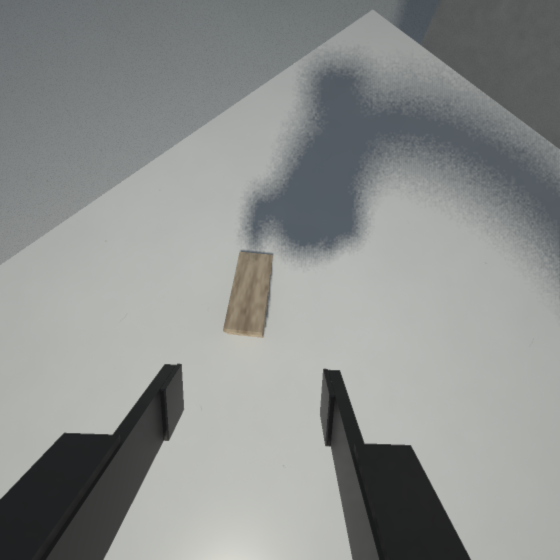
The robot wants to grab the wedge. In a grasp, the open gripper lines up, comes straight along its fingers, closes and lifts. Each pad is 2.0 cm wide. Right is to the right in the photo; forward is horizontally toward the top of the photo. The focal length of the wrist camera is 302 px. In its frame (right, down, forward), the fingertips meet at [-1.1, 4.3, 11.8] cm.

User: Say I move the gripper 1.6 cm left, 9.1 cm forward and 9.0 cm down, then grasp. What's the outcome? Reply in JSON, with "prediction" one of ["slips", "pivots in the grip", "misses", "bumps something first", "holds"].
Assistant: {"prediction": "misses"}
